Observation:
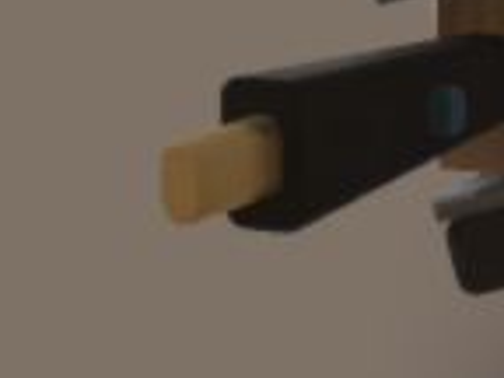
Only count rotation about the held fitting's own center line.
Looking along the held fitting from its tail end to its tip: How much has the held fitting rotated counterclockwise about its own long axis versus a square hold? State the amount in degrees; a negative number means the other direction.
16
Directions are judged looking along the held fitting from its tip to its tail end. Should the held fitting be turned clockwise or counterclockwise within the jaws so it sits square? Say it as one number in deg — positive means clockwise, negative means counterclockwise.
-16
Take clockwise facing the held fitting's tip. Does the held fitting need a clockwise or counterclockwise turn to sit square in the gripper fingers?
counterclockwise
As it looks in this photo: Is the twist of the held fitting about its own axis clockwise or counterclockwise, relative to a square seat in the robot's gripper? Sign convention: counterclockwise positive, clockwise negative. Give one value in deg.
-16
